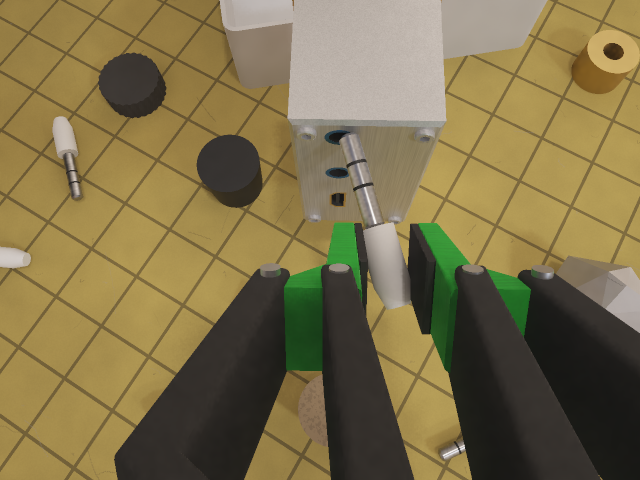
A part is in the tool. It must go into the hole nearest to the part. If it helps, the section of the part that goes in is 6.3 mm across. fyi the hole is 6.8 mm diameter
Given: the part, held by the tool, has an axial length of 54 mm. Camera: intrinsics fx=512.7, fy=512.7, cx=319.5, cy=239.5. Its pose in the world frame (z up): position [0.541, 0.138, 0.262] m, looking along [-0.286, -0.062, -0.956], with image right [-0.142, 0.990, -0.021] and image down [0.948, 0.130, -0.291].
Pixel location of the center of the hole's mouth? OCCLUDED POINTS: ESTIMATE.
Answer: (339, 137)

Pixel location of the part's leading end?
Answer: (347, 135)

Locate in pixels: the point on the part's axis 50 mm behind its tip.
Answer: (394, 292)

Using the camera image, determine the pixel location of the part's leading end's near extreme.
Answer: (348, 133)

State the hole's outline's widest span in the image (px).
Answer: 21 px

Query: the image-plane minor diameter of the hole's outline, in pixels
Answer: 10 px

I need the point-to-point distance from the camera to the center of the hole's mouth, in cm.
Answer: 16.5 cm

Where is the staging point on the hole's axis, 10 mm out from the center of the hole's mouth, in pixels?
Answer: (339, 166)

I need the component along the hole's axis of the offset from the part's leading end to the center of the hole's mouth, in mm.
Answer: 0.9 mm

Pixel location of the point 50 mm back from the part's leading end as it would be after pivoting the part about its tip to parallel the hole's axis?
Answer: (345, 295)

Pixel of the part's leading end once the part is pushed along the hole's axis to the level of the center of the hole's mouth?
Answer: (348, 132)

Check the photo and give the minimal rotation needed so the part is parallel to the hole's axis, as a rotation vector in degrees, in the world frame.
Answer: [1, -10, -17]

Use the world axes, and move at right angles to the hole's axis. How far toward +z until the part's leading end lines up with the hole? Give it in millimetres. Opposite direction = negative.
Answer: -3.1

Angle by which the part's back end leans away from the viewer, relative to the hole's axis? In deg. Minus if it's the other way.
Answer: 11

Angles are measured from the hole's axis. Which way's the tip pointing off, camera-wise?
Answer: Toward the camera.

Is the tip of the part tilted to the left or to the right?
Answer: The tip is tilted to the left.

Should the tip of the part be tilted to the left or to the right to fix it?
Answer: The tip should be tilted to the right.

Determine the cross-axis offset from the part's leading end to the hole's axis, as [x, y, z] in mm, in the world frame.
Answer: [0.3, -2.5, -3.1]

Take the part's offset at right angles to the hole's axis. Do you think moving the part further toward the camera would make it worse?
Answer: Yes

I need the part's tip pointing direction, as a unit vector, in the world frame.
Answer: [-0.90, -0.40, 0.18]

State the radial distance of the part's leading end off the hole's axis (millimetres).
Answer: 4.0 mm
